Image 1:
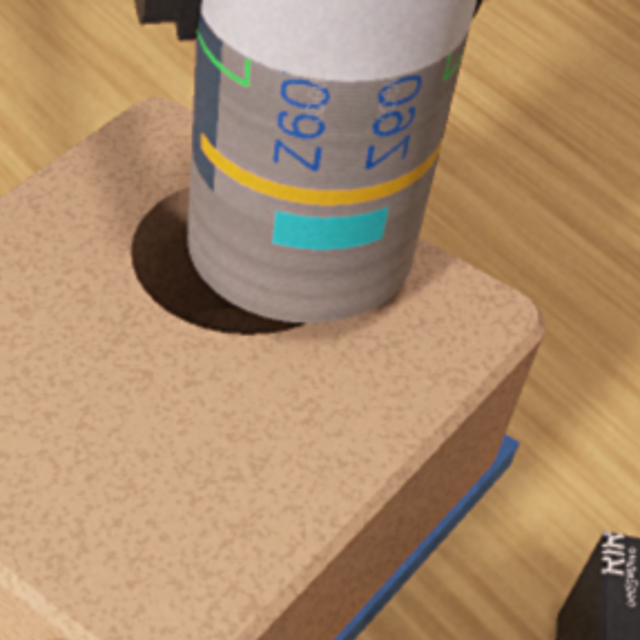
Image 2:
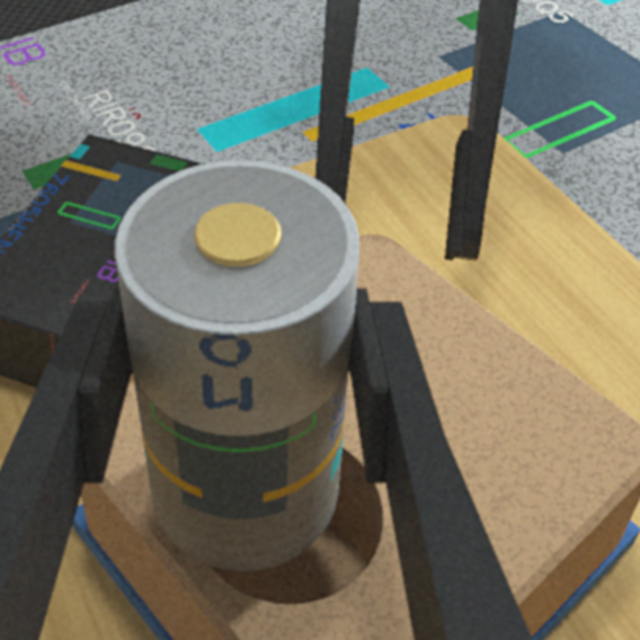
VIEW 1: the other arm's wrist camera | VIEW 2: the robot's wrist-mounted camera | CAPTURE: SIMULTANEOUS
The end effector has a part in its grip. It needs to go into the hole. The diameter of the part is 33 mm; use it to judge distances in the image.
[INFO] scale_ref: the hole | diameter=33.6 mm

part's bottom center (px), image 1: (300, 242)
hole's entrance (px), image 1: (242, 253)
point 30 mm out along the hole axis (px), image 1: (258, 79)
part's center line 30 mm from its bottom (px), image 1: (325, 62)
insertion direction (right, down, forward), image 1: [-0.02, 0.56, 0.83]
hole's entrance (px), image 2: (288, 511)
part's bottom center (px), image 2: (244, 482)
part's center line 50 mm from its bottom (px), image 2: (239, 292)
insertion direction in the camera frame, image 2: [0.00, 0.75, 0.67]
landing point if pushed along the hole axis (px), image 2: (245, 494)
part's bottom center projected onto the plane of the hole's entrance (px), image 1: (297, 263)
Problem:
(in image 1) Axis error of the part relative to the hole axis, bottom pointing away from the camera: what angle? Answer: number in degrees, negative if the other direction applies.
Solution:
-0.2
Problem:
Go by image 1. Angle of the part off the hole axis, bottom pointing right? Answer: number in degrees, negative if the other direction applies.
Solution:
0.1
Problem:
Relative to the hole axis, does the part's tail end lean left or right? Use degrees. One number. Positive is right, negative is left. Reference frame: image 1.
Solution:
-0.1
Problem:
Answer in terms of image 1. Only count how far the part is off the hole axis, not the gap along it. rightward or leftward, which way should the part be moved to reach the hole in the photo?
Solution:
leftward
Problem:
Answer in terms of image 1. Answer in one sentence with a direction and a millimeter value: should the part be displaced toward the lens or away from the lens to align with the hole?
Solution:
It should be displaced 1.0 mm away from the lens.
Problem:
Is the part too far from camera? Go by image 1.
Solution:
No
